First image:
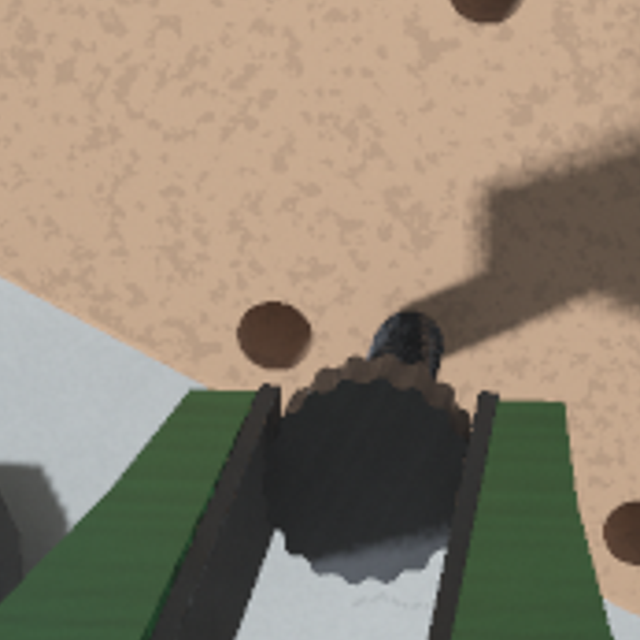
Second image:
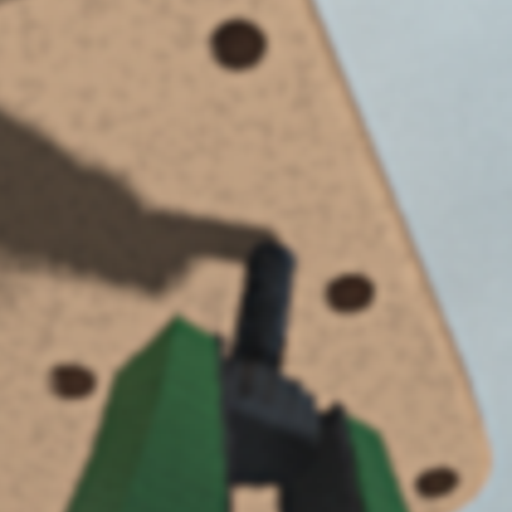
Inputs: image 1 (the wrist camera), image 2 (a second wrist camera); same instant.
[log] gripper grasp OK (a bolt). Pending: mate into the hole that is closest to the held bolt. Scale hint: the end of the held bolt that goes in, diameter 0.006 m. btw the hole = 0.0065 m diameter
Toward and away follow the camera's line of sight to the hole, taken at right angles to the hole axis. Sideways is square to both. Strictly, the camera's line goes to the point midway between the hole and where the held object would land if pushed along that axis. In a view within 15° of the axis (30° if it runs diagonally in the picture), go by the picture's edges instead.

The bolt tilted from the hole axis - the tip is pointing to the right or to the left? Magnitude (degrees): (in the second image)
Right, 10 degrees
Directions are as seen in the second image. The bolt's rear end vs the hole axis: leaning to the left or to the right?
Left
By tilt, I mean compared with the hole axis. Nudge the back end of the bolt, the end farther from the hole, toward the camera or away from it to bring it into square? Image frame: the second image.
Toward the camera
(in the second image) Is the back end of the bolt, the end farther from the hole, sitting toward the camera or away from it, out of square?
Away from it
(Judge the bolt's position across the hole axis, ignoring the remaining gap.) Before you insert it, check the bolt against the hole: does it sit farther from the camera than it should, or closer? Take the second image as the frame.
Closer
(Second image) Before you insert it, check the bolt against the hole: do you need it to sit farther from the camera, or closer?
Farther
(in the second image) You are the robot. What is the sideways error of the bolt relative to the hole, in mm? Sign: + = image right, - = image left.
-8.3 mm
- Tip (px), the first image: (409, 343)
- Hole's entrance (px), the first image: (275, 336)
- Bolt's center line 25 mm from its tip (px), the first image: (374, 457)
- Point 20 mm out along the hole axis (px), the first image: (216, 468)
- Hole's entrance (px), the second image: (349, 294)
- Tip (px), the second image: (271, 257)
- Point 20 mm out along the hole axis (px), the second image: (370, 400)
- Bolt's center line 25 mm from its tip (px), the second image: (247, 414)
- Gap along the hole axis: 1.6 mm
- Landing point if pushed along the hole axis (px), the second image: (271, 250)
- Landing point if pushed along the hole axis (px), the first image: (411, 334)
